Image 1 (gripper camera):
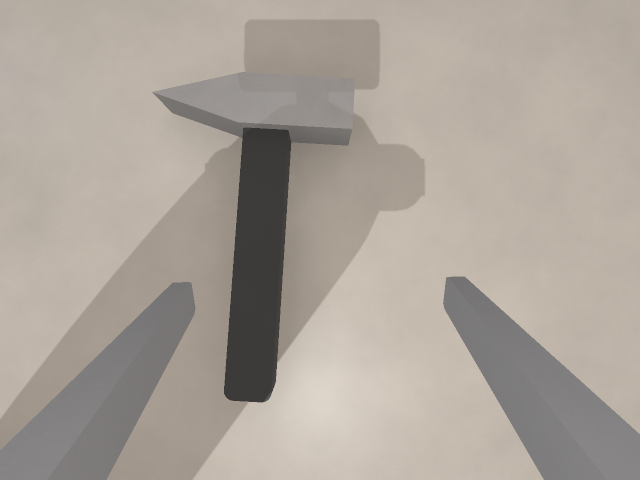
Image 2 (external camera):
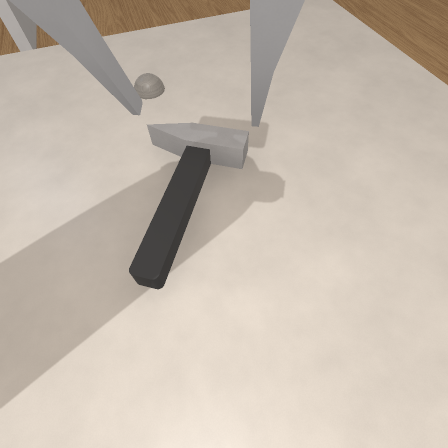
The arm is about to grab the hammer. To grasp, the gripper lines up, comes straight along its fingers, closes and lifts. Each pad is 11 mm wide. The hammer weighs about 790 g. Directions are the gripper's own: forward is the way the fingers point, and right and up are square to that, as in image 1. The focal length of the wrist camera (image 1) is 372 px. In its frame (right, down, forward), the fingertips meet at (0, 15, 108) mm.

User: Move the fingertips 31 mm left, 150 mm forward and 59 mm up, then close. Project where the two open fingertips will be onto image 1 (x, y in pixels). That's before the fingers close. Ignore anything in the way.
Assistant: (205, 88) and (324, 86)

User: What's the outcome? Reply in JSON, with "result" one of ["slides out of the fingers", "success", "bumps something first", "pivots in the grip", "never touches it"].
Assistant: {"result": "bumps something first"}
